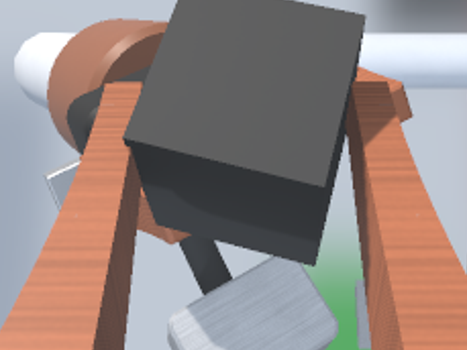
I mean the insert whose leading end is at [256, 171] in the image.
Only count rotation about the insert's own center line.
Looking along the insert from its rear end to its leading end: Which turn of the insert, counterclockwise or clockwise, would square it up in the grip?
counterclockwise
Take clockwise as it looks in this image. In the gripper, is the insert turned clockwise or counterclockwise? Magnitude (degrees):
16° clockwise
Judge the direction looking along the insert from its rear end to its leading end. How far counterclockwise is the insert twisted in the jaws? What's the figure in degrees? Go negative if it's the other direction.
-16
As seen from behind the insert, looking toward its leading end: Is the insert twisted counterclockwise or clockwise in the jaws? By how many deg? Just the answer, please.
16° clockwise
